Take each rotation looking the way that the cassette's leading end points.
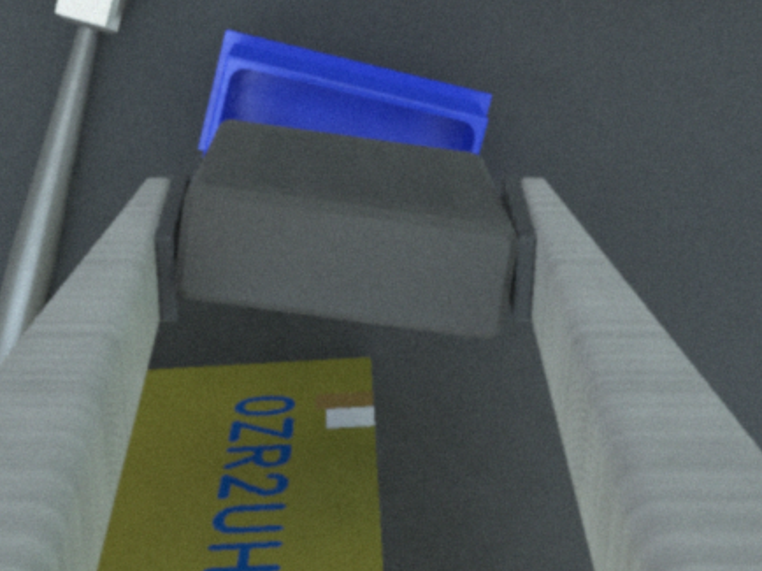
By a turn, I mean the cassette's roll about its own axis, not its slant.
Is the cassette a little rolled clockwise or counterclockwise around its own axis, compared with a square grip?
clockwise
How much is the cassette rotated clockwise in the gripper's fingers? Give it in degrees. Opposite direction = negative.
8
